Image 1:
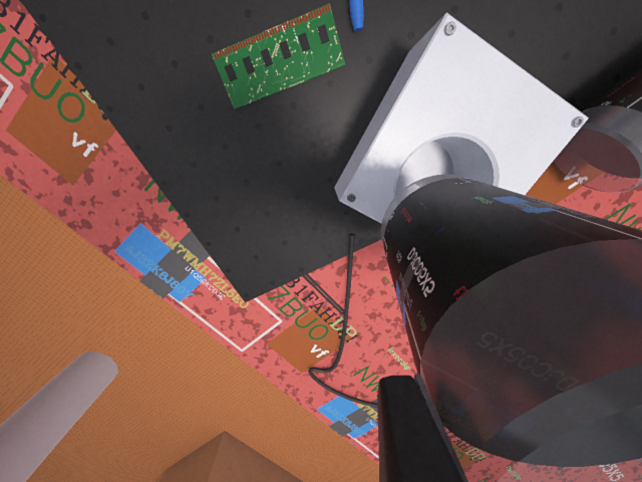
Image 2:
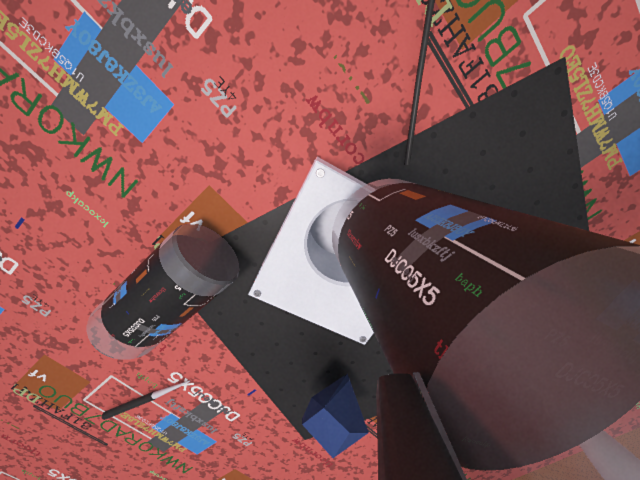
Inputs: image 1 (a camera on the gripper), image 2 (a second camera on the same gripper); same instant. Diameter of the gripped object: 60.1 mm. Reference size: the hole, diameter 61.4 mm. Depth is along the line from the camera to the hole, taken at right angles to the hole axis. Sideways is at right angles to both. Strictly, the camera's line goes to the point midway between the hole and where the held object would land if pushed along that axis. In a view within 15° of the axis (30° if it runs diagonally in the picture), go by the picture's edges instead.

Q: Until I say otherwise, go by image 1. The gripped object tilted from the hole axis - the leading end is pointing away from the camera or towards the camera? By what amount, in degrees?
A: Away, 7°
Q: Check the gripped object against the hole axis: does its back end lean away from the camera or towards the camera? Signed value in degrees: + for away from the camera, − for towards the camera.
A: -7
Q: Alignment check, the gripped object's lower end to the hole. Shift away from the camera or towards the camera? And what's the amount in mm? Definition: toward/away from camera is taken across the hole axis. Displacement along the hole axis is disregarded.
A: Away, 5 mm
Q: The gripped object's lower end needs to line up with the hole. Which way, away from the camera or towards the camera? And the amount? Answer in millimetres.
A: Away, 5 mm
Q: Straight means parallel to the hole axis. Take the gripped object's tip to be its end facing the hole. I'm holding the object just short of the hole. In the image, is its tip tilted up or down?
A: Up
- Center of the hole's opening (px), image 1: (445, 189)
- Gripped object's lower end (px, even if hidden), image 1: (435, 228)
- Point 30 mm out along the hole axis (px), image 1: (474, 199)
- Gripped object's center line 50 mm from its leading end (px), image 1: (477, 273)
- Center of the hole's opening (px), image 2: (351, 245)
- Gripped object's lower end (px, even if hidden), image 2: (383, 232)
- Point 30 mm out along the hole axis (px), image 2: (358, 266)
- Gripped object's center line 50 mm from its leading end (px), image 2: (436, 277)
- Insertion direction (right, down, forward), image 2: [0.00, -0.35, 0.94]
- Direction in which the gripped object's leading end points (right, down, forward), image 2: [-0.14, -0.34, 0.93]
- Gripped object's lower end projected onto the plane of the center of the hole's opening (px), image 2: (374, 220)
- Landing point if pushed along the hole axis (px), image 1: (419, 217)
